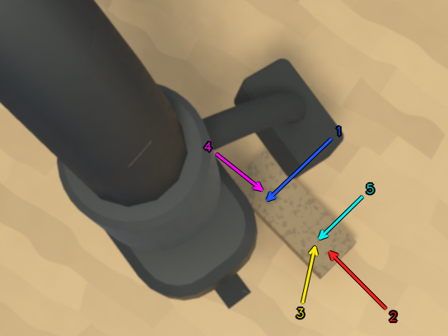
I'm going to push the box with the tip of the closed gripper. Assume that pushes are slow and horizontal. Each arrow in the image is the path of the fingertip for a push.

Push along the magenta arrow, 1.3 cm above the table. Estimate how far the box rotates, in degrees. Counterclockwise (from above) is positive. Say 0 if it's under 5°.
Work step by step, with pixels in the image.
The push goes from (216, 154) to (261, 189).
In the image, it goes mostly right.
The center of mass is at (292, 214).
The push's line passes through the center of mass.
Pushing right, through the center of mass, slides it with almost no turn.
Answer: 0
